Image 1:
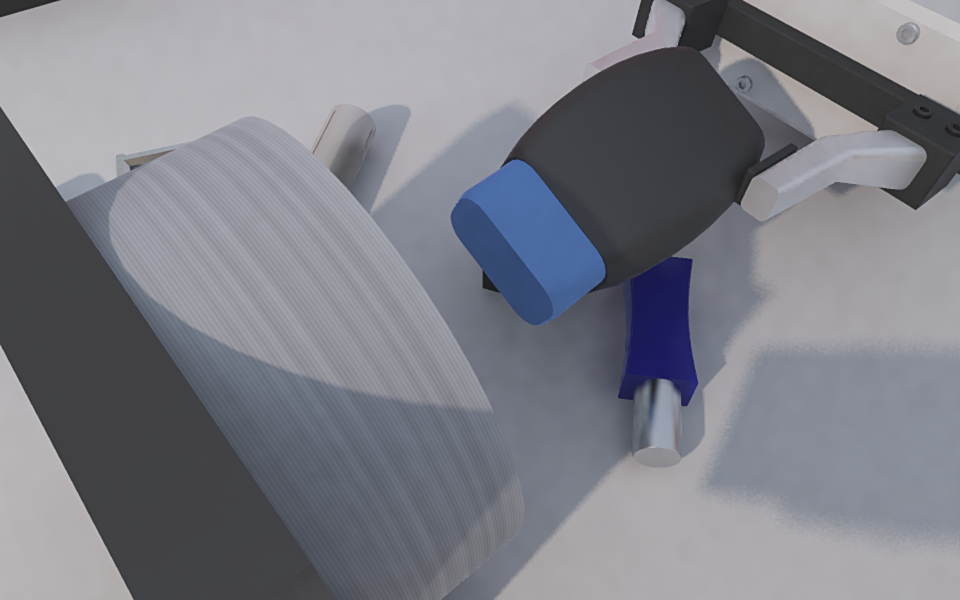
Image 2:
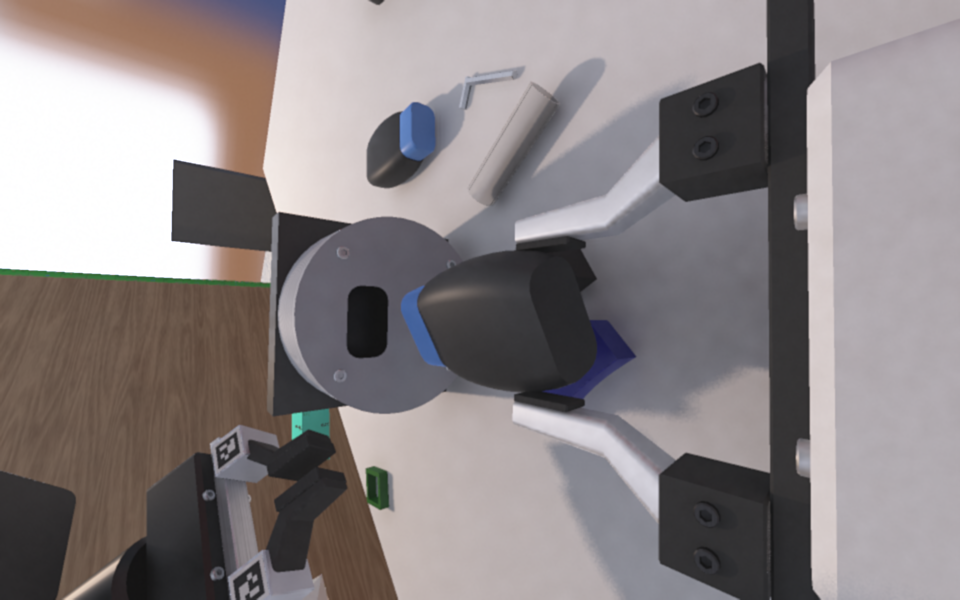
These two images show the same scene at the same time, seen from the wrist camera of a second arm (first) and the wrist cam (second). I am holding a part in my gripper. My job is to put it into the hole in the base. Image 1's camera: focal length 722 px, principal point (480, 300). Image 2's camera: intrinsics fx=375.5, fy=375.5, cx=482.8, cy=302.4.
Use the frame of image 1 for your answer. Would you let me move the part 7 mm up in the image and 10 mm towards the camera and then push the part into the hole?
Not yet. Swing the part's tail end 3 degrees down in the image, pivoting on its leading end. Twist it 26 degrees clockwise, as seen from its tail end. Then make that move, and push it straight in.

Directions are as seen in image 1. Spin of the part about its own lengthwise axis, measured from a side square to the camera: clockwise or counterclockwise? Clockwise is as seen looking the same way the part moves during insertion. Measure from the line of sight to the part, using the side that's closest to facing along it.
Clockwise

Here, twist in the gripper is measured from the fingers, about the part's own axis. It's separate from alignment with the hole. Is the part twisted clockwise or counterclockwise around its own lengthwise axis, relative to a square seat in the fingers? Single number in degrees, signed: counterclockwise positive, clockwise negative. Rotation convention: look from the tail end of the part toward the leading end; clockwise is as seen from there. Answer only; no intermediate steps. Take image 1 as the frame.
26
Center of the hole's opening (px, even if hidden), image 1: (364, 302)
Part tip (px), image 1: (499, 263)
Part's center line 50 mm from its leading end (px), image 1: (660, 146)
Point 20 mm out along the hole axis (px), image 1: (456, 245)
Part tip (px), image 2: (428, 325)
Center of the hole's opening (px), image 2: (368, 321)
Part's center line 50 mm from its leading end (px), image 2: (516, 321)
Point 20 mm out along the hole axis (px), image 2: (388, 322)
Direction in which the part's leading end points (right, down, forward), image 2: [-0.63, 0.07, 0.78]
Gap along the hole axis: 30 mm
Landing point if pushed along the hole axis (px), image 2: (394, 323)
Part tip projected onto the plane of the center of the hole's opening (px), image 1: (375, 345)
